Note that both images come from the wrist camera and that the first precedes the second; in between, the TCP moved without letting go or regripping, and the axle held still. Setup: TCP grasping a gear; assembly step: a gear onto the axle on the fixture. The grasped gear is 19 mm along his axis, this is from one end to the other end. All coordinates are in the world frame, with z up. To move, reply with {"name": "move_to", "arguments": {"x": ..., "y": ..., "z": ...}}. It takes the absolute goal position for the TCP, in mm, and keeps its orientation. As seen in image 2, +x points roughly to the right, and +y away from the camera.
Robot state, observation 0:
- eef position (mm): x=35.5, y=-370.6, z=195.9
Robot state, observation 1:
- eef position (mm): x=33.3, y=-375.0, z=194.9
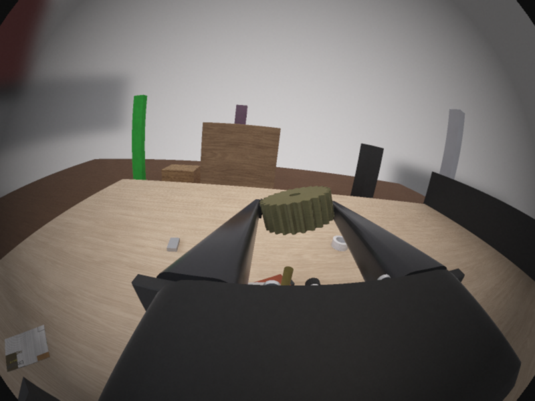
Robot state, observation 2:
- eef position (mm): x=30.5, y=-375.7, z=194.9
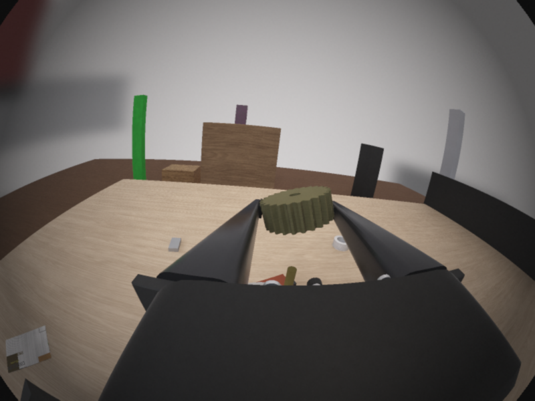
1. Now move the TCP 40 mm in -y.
{"name": "move_to", "arguments": {"x": 30.5, "y": -415.7, "z": 194.9}}
